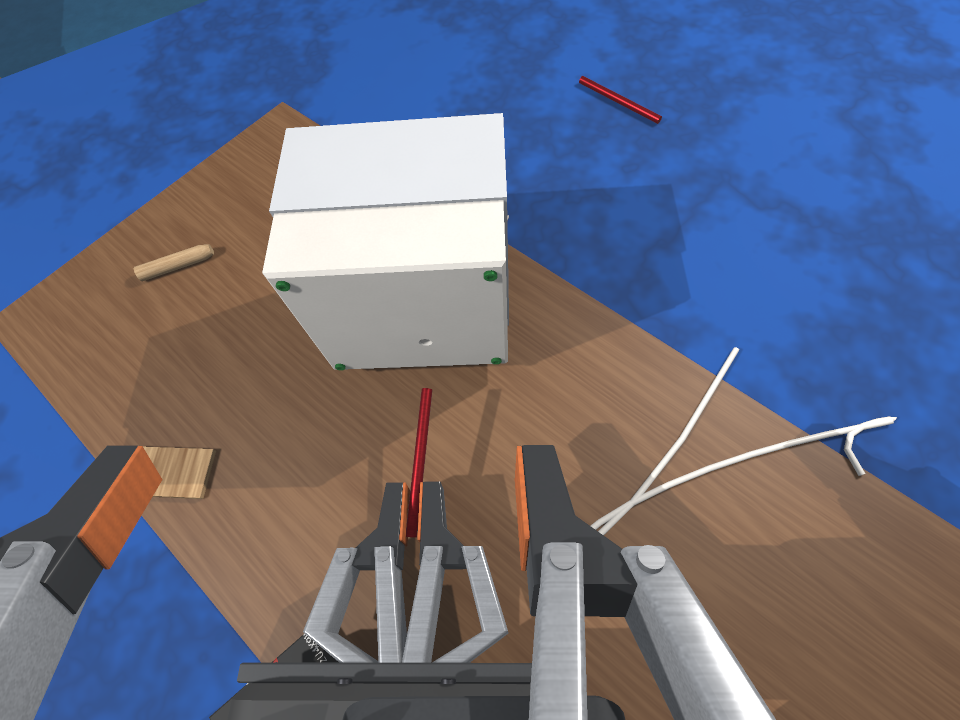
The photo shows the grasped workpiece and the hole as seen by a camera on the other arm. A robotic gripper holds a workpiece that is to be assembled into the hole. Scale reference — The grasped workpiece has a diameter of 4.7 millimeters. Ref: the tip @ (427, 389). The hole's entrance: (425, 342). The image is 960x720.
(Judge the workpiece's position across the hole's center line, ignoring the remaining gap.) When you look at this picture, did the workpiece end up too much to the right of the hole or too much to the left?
right

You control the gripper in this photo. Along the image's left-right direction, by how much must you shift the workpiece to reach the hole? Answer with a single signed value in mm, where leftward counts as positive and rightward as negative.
+1.3 mm

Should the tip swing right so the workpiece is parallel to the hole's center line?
No

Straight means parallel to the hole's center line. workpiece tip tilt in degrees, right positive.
4

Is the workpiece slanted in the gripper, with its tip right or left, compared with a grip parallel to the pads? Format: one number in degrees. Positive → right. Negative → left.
6

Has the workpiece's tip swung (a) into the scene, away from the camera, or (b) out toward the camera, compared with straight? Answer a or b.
b

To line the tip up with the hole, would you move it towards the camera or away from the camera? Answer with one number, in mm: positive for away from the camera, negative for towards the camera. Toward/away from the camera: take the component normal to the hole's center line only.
-7.1

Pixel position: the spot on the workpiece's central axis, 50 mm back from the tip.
(414, 509)

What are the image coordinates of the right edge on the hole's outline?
(431, 342)

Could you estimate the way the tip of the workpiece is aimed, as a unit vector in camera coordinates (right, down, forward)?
[0.08, -0.96, 0.27]

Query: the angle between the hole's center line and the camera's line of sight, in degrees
62 degrees

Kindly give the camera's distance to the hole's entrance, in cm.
22.7 cm

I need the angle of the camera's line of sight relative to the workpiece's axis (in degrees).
78 degrees

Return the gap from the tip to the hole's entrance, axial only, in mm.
19.1 mm

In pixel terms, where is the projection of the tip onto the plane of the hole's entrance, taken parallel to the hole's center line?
(428, 349)

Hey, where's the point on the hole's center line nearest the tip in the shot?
(424, 382)

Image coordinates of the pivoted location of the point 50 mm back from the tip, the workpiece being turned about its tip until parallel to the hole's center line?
(423, 507)
